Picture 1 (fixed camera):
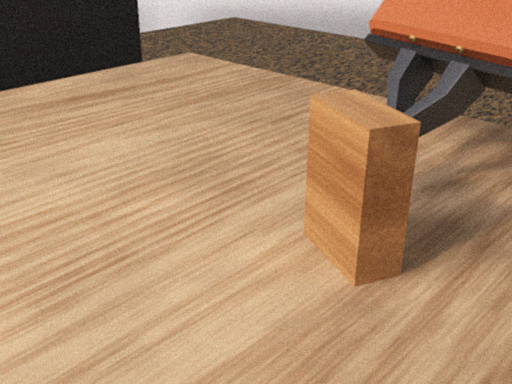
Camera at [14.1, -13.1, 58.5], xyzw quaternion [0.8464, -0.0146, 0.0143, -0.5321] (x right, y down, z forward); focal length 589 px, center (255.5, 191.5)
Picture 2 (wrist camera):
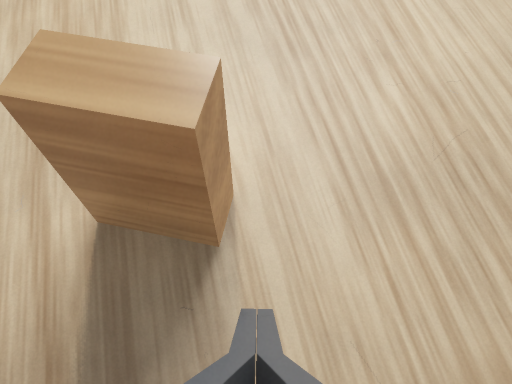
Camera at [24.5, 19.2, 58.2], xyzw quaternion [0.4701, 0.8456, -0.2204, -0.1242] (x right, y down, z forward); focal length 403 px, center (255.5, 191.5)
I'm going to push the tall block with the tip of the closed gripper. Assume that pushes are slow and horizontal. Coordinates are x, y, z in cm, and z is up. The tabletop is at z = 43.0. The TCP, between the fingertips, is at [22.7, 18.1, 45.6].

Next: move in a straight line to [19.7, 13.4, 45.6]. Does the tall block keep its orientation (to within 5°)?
No
